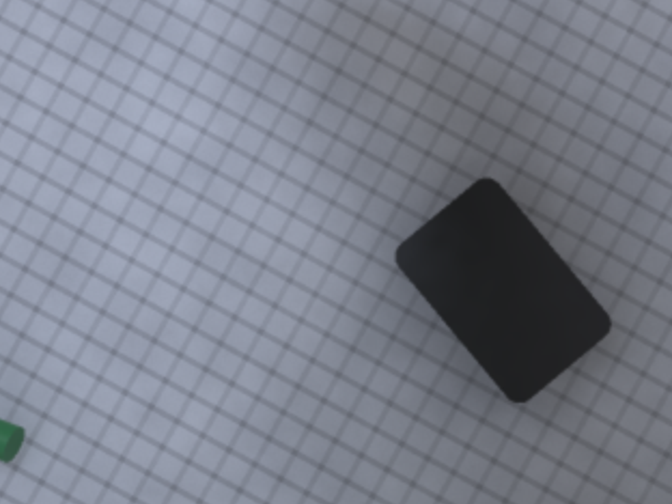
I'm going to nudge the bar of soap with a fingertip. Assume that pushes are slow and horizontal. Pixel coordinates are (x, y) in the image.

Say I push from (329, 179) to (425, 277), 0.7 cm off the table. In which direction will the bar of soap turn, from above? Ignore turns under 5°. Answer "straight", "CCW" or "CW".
CCW
